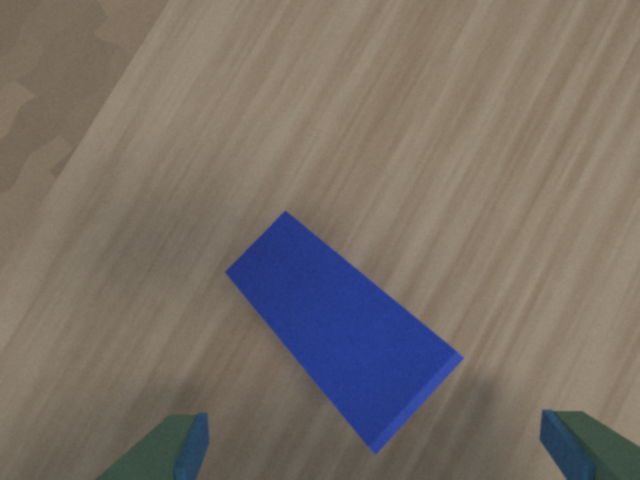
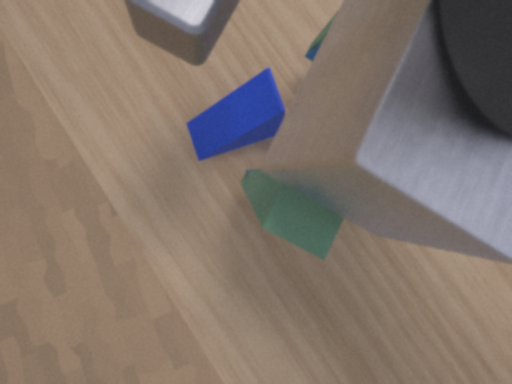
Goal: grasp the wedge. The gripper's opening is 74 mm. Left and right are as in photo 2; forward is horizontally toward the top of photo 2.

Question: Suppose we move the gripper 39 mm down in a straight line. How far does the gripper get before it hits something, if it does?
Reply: About 33 mm
